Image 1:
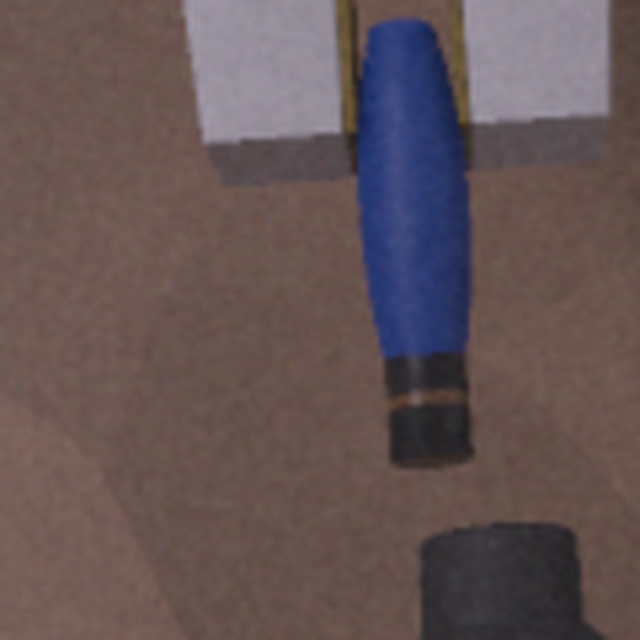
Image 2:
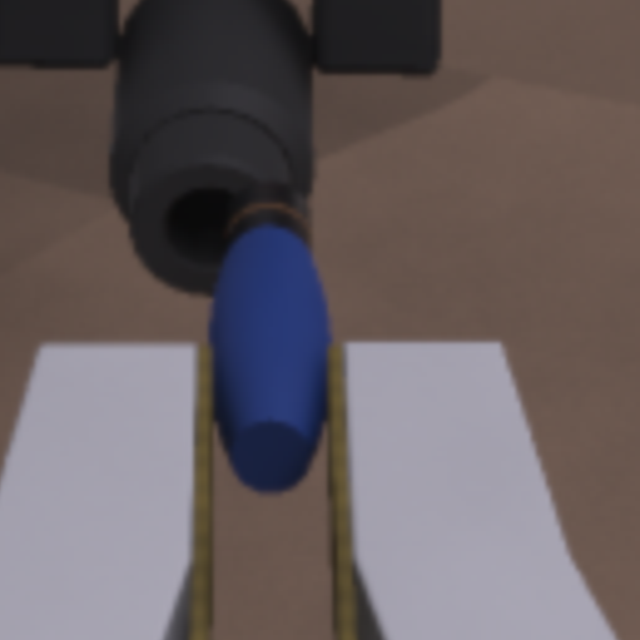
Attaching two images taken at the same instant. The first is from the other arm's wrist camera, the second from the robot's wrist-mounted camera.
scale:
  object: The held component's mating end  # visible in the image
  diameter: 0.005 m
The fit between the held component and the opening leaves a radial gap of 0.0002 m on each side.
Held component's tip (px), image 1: [432, 462]
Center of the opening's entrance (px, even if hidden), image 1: [497, 536]
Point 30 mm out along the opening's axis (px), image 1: [464, 79]
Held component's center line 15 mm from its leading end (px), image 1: [415, 221]
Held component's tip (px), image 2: [268, 217]
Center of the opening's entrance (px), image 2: [209, 229]
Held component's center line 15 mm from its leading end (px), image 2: [269, 340]
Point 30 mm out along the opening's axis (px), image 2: [201, 514]
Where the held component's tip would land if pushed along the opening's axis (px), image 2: [268, 182]
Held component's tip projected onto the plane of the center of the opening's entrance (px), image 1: [436, 532]
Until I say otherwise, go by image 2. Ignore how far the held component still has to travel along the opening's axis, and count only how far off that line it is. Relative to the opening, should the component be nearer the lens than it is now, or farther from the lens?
Farther
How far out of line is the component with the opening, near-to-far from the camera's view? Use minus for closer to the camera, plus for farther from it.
-3.3 mm
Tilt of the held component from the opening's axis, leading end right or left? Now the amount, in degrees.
0°
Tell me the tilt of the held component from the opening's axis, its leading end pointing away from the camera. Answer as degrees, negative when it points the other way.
+3
